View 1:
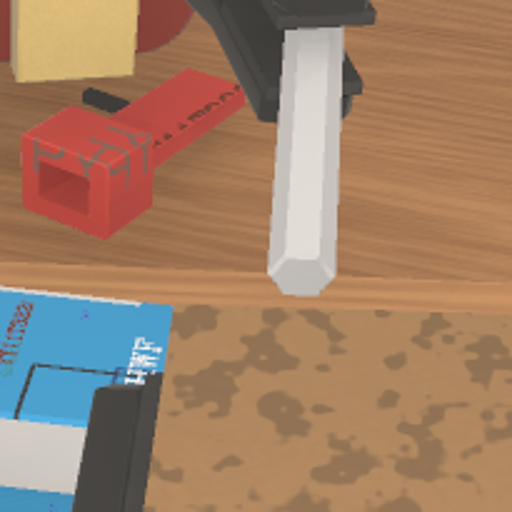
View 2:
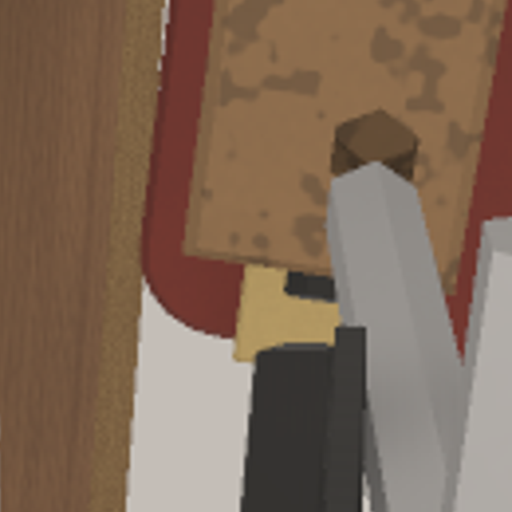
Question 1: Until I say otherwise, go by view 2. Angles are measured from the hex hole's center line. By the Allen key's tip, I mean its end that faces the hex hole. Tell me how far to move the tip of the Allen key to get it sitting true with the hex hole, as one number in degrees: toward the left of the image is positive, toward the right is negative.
-5.7°
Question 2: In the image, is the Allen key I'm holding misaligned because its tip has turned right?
No
